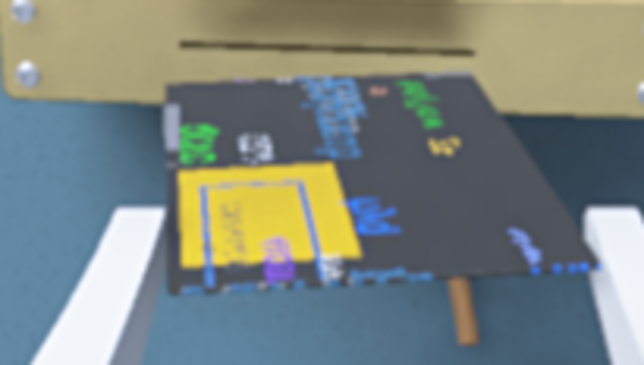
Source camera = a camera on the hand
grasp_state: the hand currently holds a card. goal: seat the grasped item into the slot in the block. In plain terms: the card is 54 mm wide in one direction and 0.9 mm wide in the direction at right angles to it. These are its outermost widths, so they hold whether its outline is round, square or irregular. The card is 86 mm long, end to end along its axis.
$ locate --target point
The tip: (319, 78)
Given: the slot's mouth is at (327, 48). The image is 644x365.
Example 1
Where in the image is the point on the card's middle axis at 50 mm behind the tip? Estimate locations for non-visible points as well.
(353, 177)

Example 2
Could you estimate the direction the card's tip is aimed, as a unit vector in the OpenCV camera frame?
[-0.13, -0.38, 0.92]

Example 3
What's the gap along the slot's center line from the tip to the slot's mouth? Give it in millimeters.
12 mm

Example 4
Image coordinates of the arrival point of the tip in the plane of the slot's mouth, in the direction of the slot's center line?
(322, 56)

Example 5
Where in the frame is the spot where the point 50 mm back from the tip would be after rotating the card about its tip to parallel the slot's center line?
(307, 191)

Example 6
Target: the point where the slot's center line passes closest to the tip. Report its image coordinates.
(324, 70)

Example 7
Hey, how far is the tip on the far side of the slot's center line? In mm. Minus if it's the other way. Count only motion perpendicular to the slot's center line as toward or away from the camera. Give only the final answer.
2

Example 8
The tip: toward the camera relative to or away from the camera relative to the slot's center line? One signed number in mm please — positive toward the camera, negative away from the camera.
-2

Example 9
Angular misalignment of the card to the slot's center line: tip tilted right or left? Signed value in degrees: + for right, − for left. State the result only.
-7.4

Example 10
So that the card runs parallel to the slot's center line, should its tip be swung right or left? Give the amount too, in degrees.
Right, 7.4°

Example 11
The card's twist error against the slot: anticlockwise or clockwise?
The twist error is anticlockwise.

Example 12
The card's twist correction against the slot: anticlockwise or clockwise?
The twist correction is clockwise.

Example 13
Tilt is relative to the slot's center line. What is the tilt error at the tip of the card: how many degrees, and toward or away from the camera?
3.0° away from the camera

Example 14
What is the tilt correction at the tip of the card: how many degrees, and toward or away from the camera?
3.0° toward the camera

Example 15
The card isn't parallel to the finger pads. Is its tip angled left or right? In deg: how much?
Left, 7.8°

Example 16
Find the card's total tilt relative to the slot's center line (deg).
8.0°
